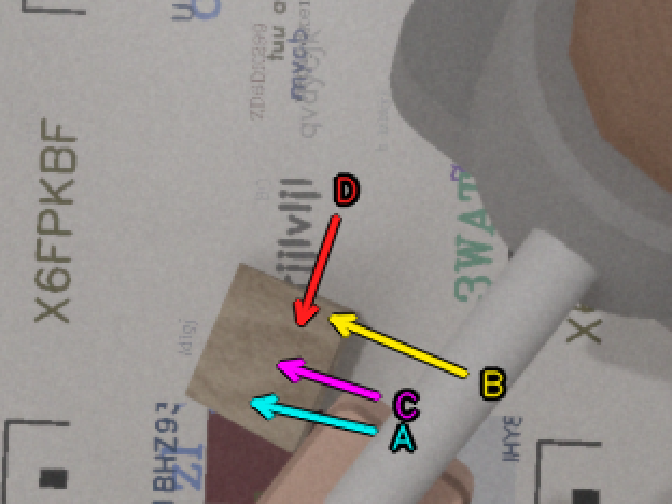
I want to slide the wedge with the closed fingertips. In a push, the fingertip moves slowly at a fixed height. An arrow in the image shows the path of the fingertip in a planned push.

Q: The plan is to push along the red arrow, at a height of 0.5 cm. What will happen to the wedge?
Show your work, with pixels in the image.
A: The push goes from (336, 218) to (300, 322).
In the image, it goes mostly down.
The center of mass is at (284, 361).
The push's line passes through the center of mass.
Pushing down, through the center of mass, slides it with almost no turn.
Answer: It slides along with almost no turn.
